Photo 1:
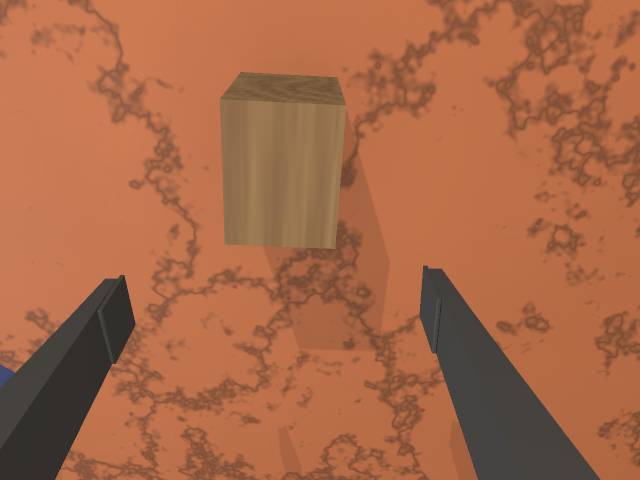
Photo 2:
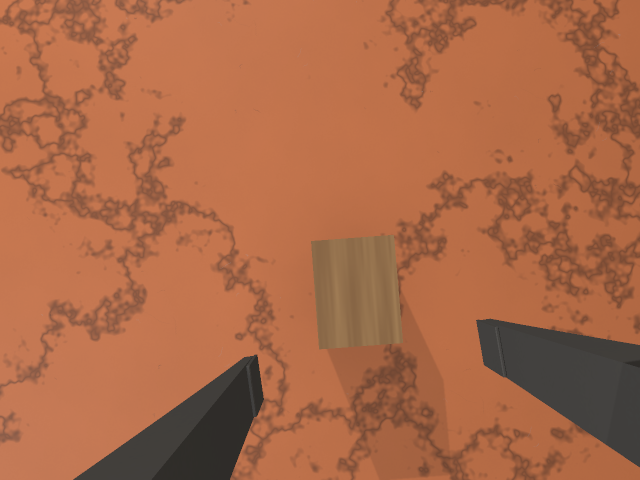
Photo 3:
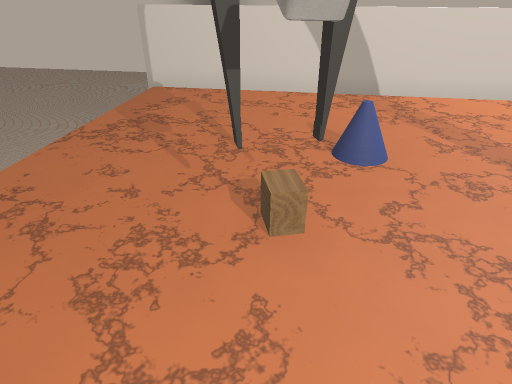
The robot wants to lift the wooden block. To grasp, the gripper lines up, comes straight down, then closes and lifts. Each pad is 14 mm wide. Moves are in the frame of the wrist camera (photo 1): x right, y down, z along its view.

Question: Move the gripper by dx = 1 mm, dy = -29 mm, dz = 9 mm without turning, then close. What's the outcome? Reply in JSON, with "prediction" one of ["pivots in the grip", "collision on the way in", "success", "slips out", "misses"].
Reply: {"prediction": "misses"}

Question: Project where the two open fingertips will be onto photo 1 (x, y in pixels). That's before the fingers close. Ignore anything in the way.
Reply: (146, 182) and (415, 174)

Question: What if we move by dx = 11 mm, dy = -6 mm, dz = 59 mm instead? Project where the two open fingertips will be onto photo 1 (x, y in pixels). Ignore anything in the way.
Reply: (225, 262) and (419, 256)
